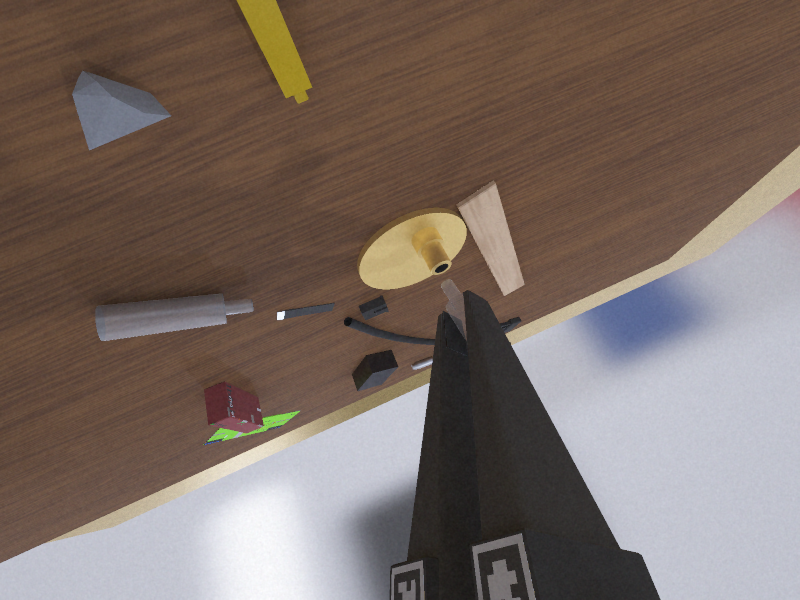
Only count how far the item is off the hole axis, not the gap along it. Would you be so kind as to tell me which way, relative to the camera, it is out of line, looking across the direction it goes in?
Away from the camera

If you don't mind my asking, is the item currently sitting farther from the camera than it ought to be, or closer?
farther

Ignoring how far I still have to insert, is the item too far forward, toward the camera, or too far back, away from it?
It's too far back.

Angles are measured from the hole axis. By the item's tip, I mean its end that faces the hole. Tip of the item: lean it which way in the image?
Right

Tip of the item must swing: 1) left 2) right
2

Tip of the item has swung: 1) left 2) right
1

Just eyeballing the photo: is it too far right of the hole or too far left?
It's too far left.
